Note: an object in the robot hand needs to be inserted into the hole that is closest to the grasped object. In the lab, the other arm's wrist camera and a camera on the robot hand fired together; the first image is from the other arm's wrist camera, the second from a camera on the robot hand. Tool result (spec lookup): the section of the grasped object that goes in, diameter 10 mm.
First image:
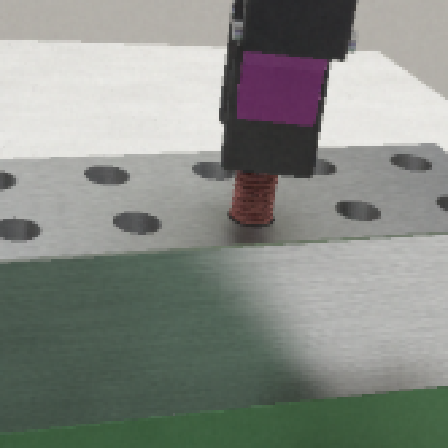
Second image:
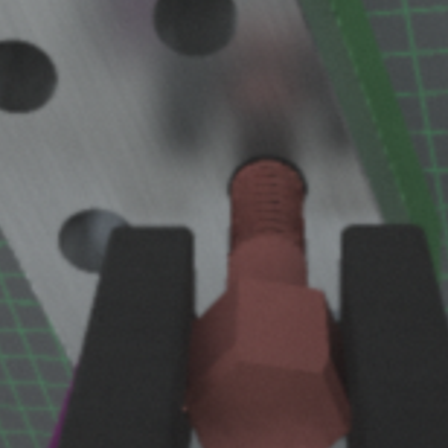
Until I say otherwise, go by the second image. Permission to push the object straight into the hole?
Yes. It's lined up and straight, so slide it straight in.
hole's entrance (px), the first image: (251, 216)
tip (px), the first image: (251, 215)
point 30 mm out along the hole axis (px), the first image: (268, 95)
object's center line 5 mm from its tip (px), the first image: (253, 195)
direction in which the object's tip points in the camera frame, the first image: [-0.11, 0.94, 0.33]
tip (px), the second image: (267, 190)
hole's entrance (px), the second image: (267, 189)
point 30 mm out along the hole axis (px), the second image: (270, 394)
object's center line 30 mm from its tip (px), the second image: (268, 396)
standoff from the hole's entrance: 0.2 mm
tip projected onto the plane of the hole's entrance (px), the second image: (267, 189)
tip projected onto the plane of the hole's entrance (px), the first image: (251, 216)
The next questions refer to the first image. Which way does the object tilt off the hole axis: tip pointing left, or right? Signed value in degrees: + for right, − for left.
0
